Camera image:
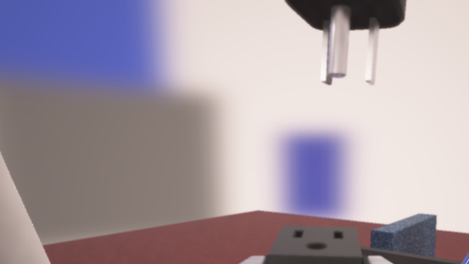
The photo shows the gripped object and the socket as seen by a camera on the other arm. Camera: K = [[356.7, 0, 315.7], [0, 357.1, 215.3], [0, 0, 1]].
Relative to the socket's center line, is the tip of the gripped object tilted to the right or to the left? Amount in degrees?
Left, 2°

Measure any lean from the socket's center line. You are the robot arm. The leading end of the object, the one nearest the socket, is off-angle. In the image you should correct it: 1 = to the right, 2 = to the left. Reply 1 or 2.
1

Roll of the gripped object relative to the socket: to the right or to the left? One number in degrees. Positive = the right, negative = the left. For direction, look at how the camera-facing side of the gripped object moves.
-16

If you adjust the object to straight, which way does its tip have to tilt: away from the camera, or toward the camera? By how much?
Away from the camera, 3 degrees

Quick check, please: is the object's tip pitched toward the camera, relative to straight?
Yes

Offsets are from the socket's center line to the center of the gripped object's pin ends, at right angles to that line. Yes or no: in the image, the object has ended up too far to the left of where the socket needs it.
No

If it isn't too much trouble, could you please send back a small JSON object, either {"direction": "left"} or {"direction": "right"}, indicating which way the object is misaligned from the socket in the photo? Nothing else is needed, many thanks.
{"direction": "right"}

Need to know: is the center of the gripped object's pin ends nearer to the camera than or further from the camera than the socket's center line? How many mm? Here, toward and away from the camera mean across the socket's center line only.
Nearer, 0.2 mm
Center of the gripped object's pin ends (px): (343, 80)
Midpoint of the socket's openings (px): (317, 239)
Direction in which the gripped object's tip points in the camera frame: [-0.05, 0.98, 0.21]
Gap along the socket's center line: 45.1 mm
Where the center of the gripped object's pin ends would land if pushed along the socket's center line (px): (339, 239)
